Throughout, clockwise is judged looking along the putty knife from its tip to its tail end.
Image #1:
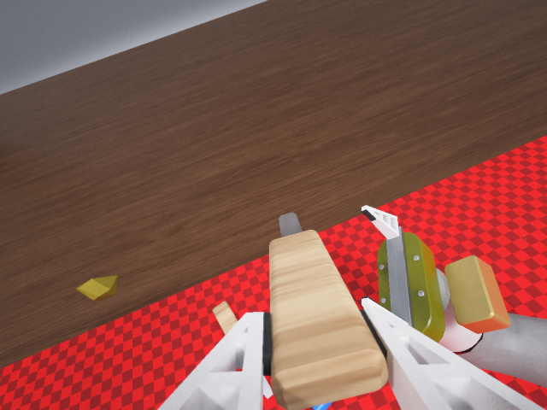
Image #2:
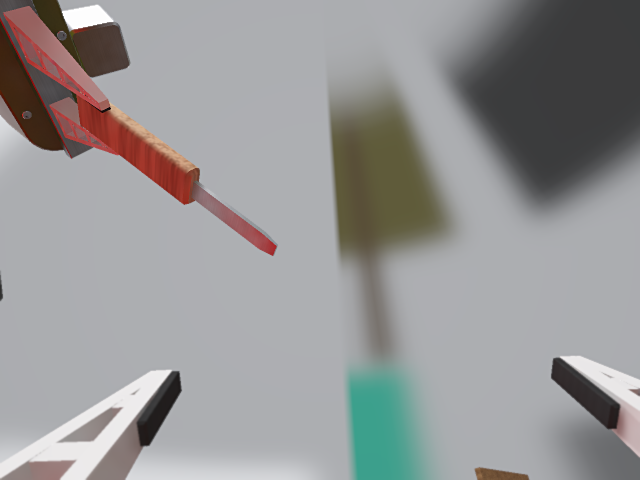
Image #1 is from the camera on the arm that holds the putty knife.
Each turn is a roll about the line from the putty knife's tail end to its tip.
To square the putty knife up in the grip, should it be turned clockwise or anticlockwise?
Anticlockwise
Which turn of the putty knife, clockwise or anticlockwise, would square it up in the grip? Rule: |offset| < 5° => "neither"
Anticlockwise
